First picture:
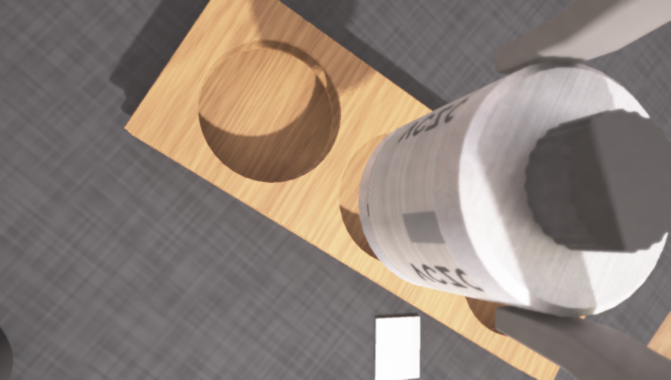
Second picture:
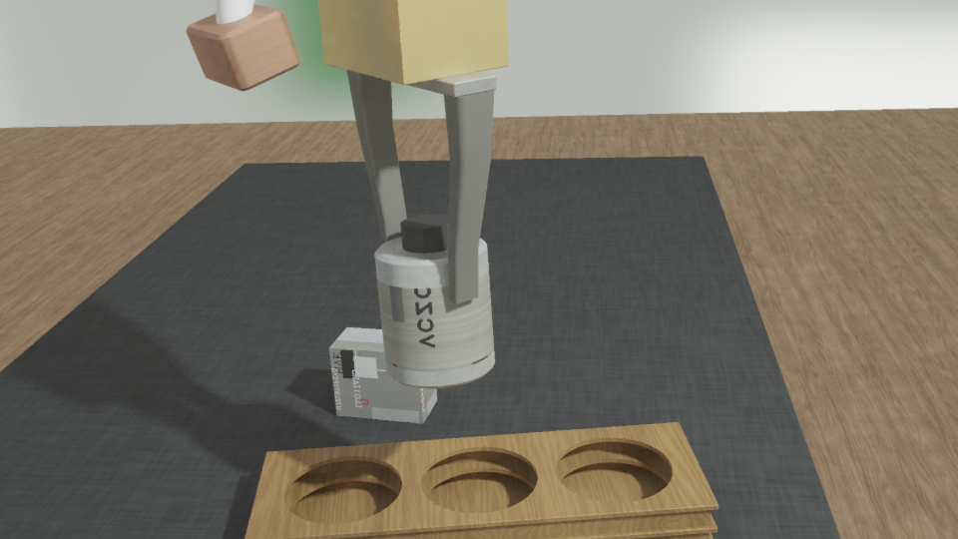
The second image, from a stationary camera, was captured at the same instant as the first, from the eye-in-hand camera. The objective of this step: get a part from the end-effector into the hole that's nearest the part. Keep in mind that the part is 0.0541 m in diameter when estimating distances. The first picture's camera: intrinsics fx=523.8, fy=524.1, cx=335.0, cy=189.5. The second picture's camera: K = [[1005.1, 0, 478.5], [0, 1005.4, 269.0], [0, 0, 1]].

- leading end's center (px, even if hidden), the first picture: (435, 202)
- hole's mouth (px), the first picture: (403, 197)
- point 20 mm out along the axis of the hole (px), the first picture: (421, 198)
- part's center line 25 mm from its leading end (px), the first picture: (477, 197)
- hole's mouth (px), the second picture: (479, 478)
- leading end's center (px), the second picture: (440, 367)
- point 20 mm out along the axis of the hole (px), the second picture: (477, 446)
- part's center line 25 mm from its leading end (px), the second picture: (436, 320)
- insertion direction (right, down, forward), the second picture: [0.05, 0.93, 0.37]
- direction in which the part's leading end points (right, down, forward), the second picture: [0.07, 0.95, 0.29]
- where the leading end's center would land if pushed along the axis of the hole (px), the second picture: (449, 491)
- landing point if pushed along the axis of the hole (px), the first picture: (364, 199)
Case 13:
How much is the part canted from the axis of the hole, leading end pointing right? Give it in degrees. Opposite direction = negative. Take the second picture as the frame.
1
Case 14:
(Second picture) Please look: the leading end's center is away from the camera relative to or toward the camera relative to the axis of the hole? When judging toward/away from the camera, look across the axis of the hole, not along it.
toward
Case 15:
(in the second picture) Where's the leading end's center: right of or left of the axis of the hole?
left
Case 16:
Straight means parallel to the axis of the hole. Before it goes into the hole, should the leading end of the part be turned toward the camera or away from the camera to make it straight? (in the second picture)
away
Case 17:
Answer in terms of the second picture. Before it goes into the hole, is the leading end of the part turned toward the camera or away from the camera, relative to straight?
toward
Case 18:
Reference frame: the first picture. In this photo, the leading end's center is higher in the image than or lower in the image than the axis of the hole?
lower
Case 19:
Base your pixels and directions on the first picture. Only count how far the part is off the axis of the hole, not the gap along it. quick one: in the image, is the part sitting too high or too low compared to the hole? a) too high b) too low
b
